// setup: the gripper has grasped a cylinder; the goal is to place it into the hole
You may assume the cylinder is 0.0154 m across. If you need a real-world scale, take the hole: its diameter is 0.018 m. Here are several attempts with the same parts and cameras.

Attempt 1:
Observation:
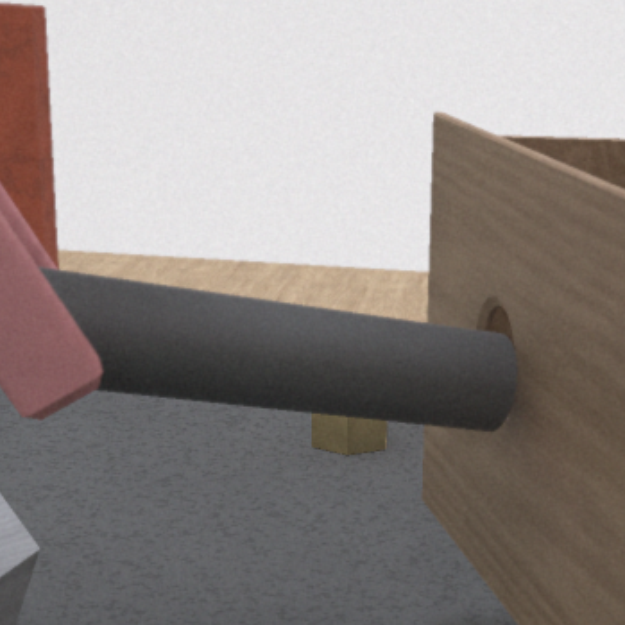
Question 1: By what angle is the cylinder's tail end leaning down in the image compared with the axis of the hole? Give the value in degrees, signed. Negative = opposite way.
-9

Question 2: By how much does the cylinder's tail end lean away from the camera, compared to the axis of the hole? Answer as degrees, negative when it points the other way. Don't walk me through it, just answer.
-8

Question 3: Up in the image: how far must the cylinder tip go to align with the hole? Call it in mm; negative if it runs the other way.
3
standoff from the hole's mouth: 3 mm

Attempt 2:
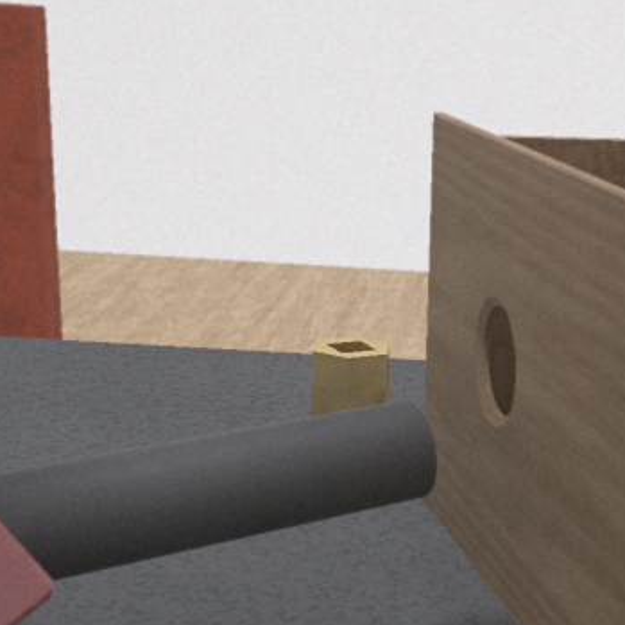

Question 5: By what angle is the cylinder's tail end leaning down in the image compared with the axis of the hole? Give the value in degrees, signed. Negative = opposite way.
7

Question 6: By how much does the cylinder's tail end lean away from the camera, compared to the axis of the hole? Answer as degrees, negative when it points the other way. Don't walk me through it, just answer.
-13

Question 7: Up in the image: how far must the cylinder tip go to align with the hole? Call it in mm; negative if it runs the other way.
13
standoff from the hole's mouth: 16 mm

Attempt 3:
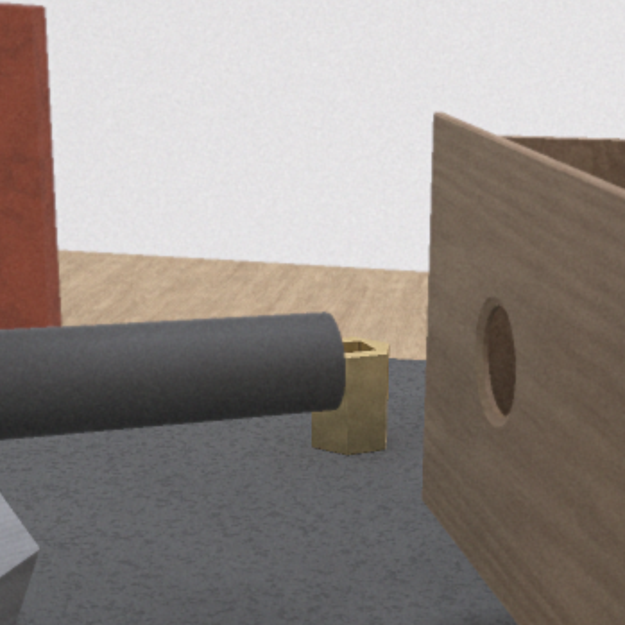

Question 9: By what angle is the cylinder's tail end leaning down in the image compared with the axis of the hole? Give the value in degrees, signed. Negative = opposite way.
2

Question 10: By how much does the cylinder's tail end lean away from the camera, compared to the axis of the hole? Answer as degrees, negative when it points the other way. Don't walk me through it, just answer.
-7

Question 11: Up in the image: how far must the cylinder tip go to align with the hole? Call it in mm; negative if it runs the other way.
-1
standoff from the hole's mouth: 26 mm

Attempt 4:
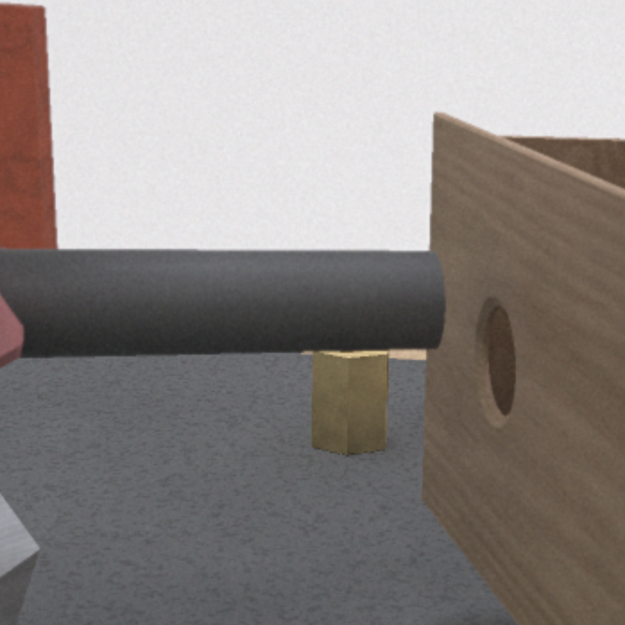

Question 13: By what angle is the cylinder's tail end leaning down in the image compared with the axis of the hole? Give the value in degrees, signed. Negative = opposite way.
-1

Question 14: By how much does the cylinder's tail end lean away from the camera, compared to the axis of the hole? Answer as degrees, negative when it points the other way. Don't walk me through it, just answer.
2

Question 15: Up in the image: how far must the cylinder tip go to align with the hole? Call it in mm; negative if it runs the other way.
-10
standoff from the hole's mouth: 11 mm

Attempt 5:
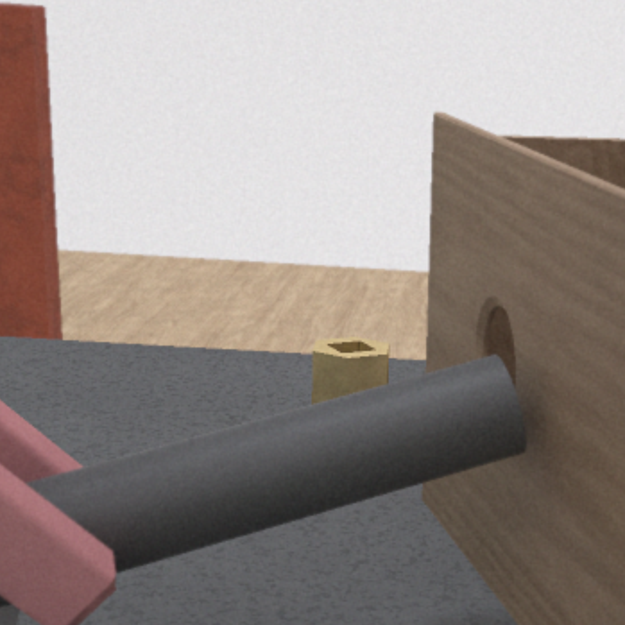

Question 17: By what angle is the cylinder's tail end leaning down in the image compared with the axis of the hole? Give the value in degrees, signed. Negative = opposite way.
13

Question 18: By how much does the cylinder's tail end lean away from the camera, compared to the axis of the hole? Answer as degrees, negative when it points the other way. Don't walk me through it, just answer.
6

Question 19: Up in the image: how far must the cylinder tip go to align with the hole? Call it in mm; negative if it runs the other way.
7
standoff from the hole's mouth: 4 mm

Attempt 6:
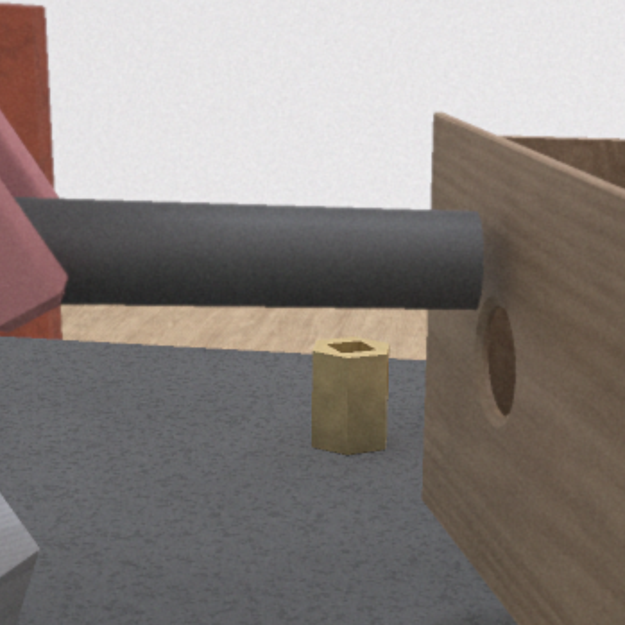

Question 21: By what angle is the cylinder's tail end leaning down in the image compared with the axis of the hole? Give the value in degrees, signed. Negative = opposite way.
-2

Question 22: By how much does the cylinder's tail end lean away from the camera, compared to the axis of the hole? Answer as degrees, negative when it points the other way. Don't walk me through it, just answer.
8

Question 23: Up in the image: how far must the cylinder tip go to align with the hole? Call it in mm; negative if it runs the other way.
-16
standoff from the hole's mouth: 4 mm

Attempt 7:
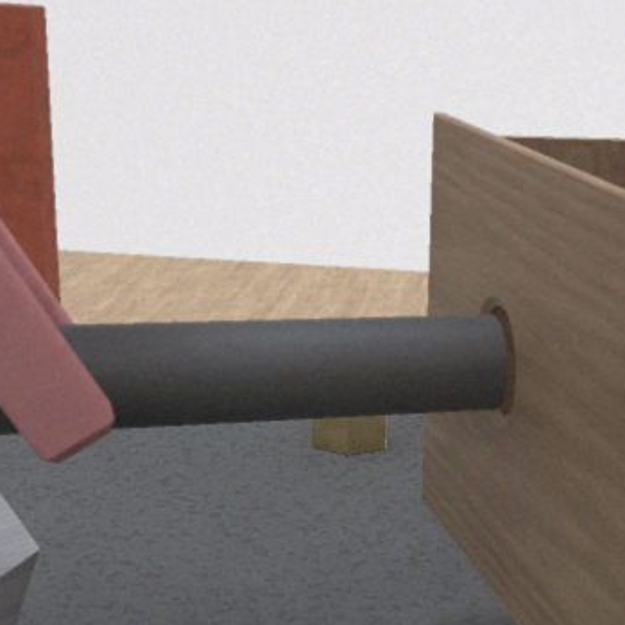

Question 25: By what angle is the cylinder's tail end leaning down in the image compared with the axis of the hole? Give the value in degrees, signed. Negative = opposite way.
0

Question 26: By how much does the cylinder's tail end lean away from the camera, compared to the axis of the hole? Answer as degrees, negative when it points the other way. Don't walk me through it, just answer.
0

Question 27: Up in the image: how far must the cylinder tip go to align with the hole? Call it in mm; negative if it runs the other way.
0
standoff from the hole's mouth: 0 mm
